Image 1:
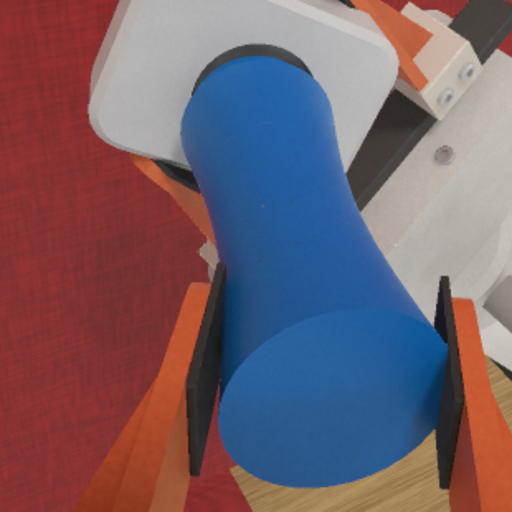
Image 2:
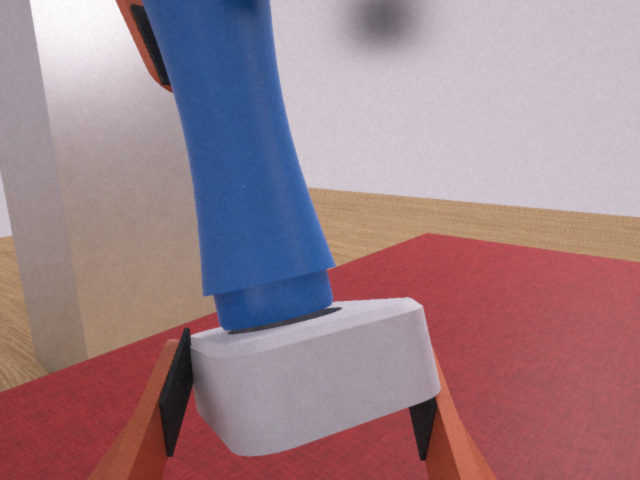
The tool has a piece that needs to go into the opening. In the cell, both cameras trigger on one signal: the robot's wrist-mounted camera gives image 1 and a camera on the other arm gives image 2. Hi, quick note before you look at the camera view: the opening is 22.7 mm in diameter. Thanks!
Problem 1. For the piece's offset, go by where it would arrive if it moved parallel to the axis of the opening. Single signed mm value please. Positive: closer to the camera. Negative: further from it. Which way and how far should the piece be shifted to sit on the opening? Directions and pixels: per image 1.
0.9
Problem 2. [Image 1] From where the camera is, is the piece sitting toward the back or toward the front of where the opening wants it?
back
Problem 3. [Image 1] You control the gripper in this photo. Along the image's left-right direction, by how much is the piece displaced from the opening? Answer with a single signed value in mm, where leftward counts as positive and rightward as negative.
+0.8 mm
